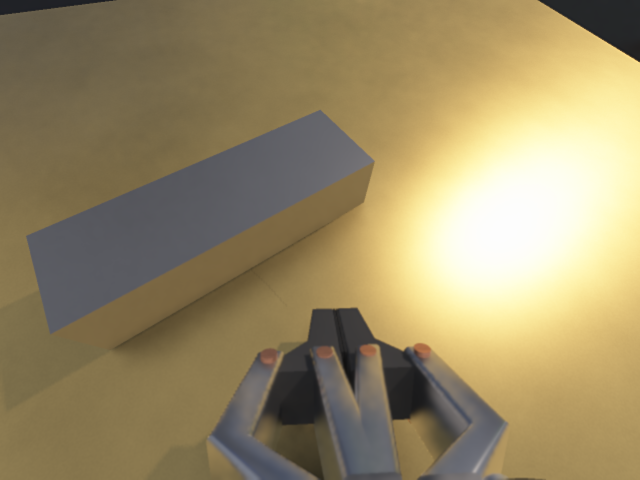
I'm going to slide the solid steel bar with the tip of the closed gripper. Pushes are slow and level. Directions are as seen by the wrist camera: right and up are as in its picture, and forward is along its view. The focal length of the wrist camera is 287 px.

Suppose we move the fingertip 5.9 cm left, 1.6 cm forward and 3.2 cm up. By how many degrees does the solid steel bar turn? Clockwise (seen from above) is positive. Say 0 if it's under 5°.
23
